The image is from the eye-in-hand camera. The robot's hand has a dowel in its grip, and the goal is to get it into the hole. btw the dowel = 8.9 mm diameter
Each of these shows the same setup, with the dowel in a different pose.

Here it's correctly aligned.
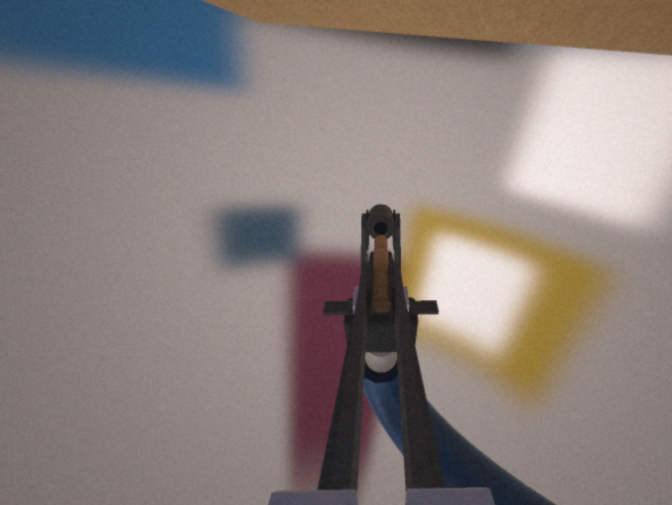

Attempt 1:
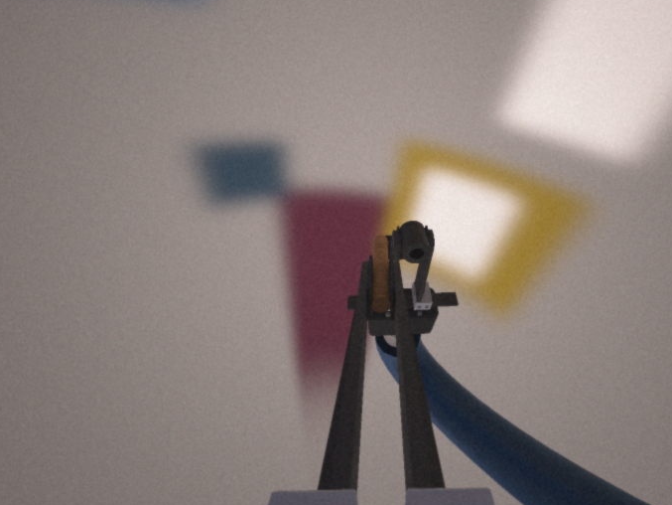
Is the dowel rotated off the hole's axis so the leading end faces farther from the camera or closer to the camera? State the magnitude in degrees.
14 degrees farther

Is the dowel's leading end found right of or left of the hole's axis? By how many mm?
23.7 mm left

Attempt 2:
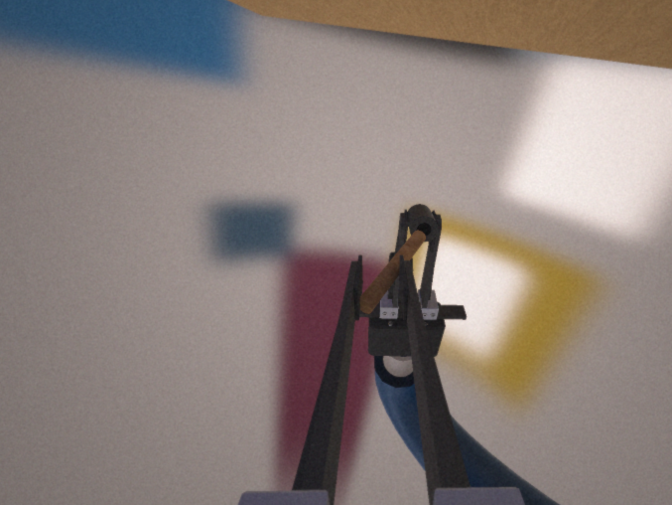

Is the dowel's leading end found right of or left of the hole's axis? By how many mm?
4.3 mm left

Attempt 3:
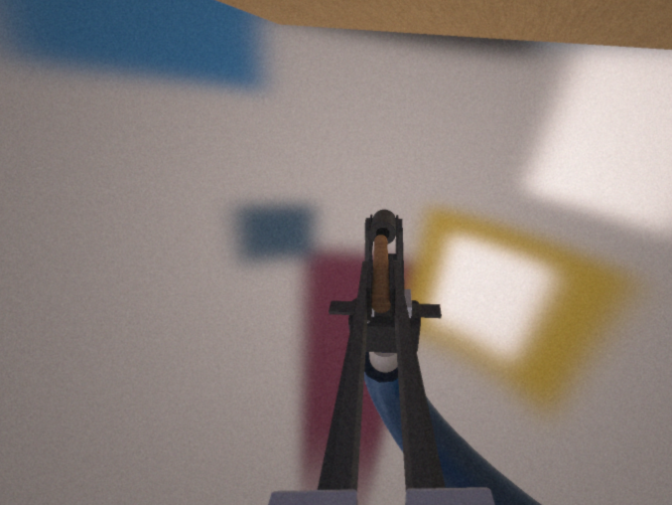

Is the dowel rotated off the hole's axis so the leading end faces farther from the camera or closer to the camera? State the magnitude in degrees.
0 degrees

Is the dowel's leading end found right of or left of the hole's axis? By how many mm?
0.8 mm left

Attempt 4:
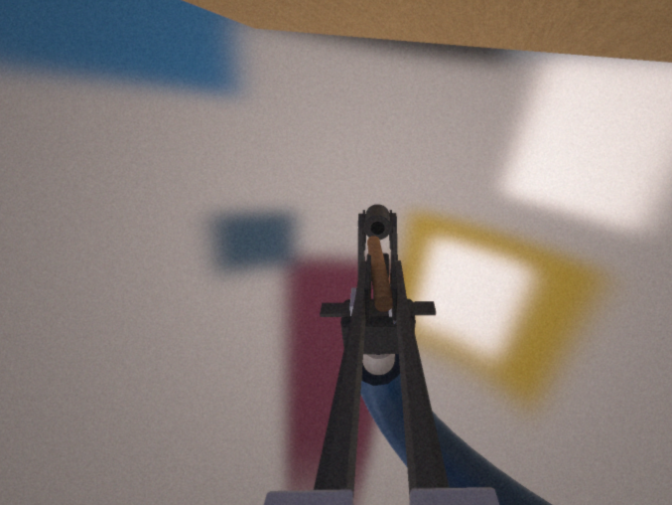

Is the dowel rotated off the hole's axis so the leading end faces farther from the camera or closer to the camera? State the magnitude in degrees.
0 degrees

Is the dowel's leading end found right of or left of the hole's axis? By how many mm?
2.8 mm left

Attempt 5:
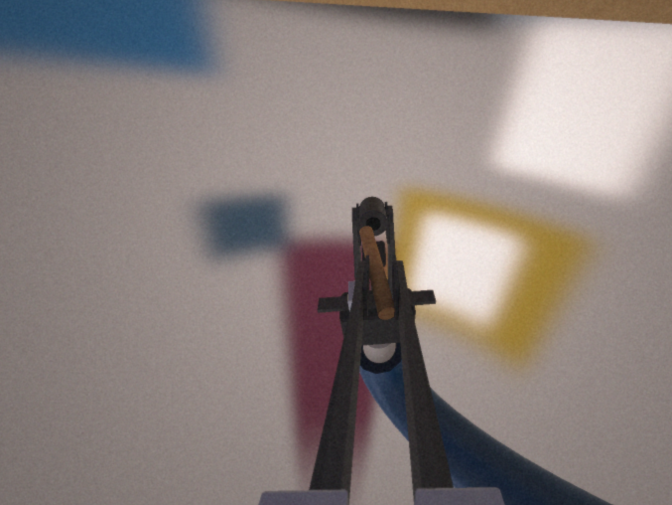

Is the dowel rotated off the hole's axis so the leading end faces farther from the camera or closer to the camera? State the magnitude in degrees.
9 degrees closer

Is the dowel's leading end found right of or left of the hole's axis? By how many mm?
5.2 mm left

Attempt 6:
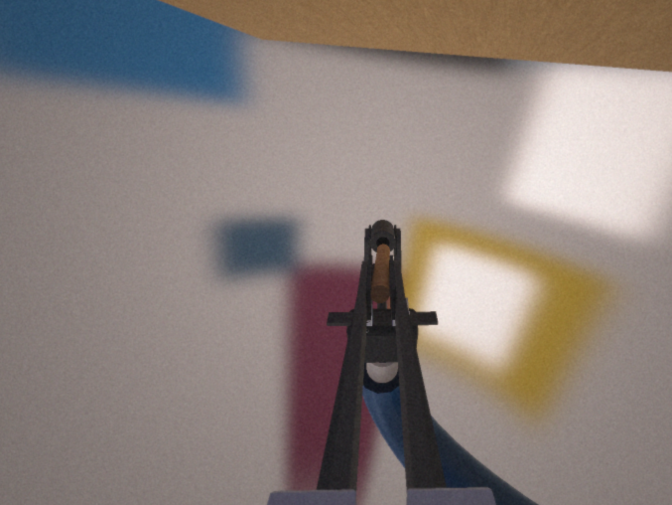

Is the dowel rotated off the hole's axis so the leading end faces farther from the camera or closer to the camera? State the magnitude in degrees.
9 degrees farther

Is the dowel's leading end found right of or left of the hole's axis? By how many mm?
0.3 mm right

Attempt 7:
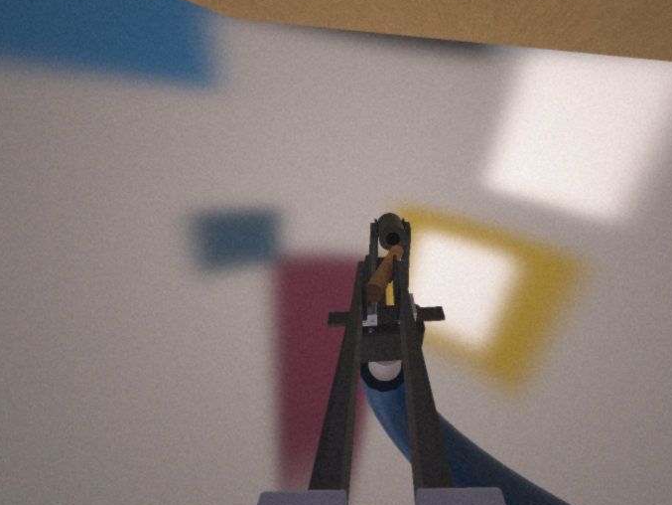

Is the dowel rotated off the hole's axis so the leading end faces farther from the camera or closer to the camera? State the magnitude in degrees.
16 degrees farther

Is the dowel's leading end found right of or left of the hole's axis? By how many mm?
0.8 mm right
